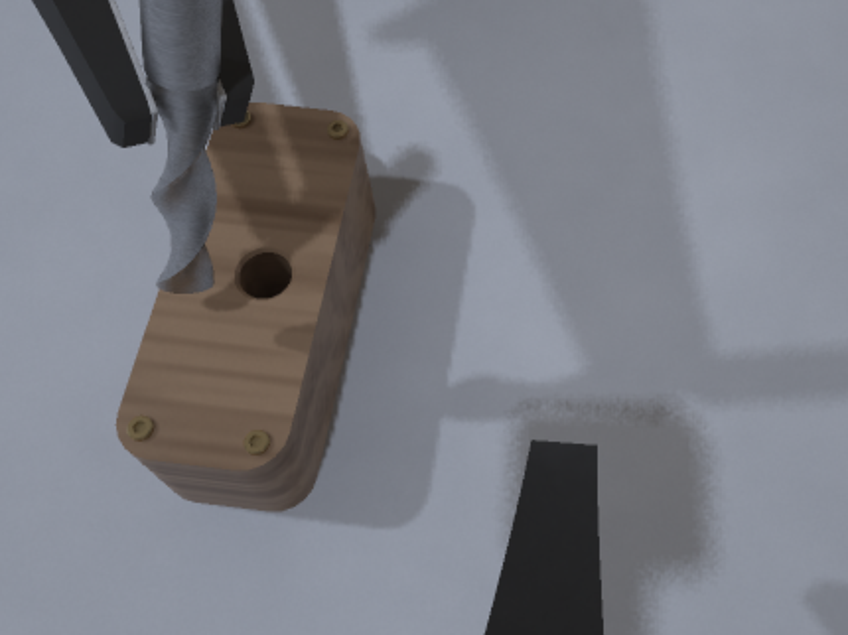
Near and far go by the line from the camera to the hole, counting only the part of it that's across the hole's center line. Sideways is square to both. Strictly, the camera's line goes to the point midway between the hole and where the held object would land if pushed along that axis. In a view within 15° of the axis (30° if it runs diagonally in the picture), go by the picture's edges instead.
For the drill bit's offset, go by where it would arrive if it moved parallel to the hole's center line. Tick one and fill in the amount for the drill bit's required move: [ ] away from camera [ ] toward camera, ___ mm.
Away from camera, 6.4 mm
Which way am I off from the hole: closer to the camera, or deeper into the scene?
Closer to the camera.
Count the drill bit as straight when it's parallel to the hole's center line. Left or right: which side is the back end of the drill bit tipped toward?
Right
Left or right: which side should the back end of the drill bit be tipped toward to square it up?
Left
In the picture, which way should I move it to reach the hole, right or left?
right
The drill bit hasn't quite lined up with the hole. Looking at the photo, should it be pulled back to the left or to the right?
It should be pulled back to the right.
